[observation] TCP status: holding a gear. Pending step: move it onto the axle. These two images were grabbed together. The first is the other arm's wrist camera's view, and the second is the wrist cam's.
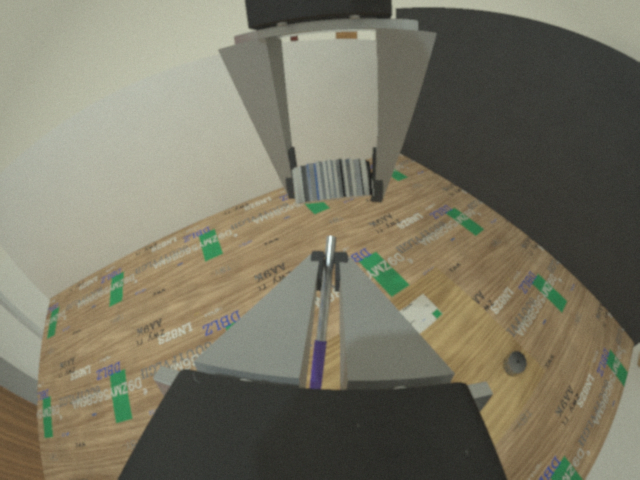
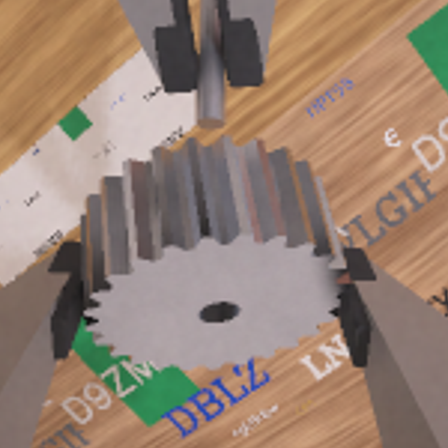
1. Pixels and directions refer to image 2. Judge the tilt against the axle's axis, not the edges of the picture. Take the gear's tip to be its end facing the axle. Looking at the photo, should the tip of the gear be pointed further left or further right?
It should be pointed further right.
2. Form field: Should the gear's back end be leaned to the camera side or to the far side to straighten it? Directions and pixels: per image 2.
The back end should be leaned 20.9° to the far side.
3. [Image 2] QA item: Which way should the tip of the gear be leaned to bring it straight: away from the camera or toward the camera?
The tip should be leaned 20.9° toward the camera.
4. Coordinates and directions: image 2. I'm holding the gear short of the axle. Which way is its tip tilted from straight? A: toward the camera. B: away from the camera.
B
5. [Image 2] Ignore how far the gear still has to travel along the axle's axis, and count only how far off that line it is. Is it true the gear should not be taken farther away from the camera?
No
